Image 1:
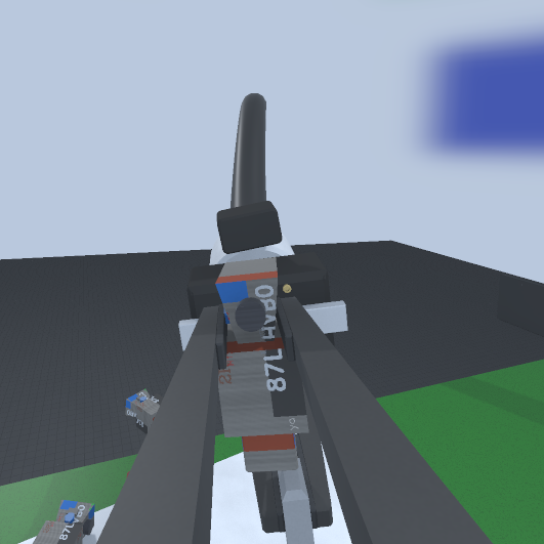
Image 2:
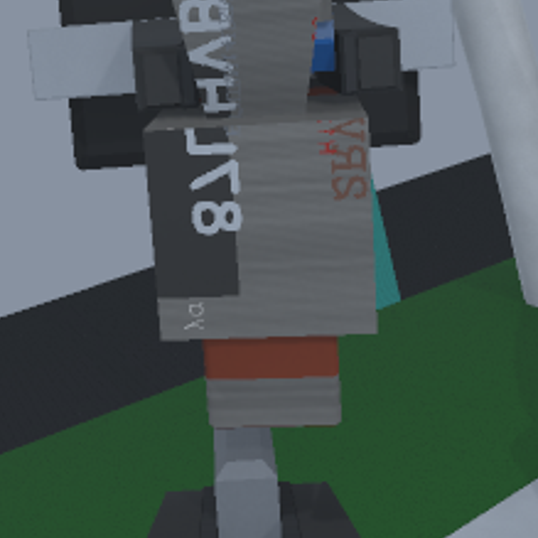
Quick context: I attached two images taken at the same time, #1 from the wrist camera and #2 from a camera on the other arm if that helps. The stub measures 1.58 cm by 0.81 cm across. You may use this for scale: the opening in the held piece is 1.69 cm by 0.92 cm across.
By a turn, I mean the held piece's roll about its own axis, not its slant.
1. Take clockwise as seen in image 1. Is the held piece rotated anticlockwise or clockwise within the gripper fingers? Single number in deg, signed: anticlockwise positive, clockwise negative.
-5.0
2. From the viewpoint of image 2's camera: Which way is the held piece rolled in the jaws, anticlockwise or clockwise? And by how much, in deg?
5.0 degrees clockwise
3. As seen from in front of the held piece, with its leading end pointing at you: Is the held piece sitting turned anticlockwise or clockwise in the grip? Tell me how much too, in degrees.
5.0 degrees anticlockwise
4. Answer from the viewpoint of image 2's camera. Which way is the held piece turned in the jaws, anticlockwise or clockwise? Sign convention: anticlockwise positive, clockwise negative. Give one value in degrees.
-5.0
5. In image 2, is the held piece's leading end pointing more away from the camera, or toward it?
away
